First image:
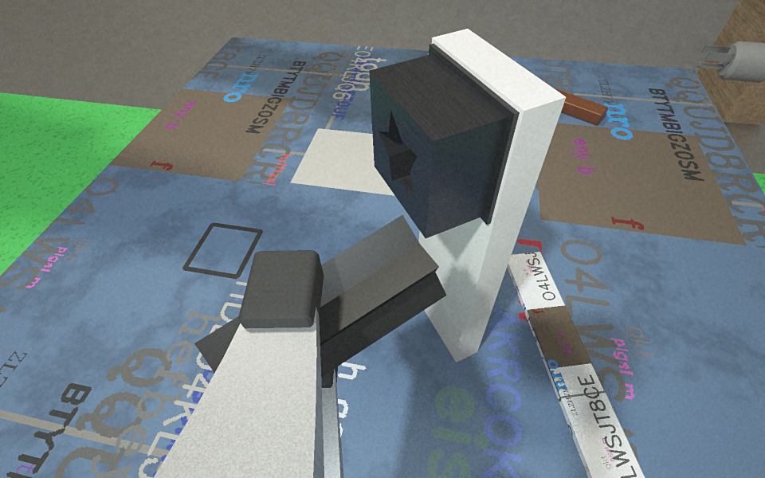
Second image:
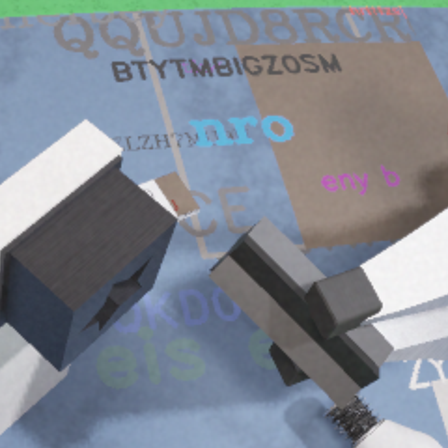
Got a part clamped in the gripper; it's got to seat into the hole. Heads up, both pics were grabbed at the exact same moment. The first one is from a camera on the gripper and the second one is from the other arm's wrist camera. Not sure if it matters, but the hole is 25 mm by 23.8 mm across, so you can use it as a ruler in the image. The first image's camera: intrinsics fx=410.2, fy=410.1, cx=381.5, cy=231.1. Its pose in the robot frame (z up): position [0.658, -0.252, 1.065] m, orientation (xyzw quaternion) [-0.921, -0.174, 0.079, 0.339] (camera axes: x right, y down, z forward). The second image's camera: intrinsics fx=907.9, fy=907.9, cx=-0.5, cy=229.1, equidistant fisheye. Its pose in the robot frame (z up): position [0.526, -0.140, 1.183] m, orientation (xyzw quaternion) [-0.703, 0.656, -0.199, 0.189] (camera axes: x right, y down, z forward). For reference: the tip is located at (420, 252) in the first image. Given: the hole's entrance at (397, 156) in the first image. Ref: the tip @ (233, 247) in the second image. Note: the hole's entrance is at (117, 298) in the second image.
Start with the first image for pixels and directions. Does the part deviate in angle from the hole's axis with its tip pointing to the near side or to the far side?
Near side

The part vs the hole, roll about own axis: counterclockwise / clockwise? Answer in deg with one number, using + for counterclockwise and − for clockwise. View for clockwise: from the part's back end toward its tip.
0

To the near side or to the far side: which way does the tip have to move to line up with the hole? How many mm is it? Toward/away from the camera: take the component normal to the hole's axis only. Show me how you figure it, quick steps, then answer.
The first image: tip at (420, 252), hole at (397, 156)
The second image: tip at (233, 247), hole at (117, 298)
Let g be the gap along the axis, d the offset away from the first image's camera, and s the offset downward in the first image
s ≈ 24.2 mm
In the first image it looks 1.6 mm out along the axis: 0.94 g + 0.35 d - 0.04 s = 1.6
In the second image it looks -29.1 mm across the axis (down is positive): 0.92 d - 0.38 s = -29.1
Solving: g = 10.8 mm, d = -21.6 mm
Answer: Far side, 21.6 mm

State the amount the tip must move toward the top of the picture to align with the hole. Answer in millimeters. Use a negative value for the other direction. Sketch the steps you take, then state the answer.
Tip at (420, 252), hole at (397, 156)
Gap along the axis ≈ 10.7 mm
Pushed straight in, it lands at (461, 236)
Its miss has a component of 95.5 px toward the bottom of the picture
Scale that way ≈ 3.95 px/mm
Offset = 95.5 / 3.95 = 24.2 mm
Answer: 24.2

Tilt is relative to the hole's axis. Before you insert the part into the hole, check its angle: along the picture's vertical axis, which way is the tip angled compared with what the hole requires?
Up
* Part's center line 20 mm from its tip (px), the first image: (343, 301)
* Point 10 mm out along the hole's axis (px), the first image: (364, 167)
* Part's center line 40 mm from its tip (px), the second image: (342, 356)
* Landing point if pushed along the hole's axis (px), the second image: (202, 220)
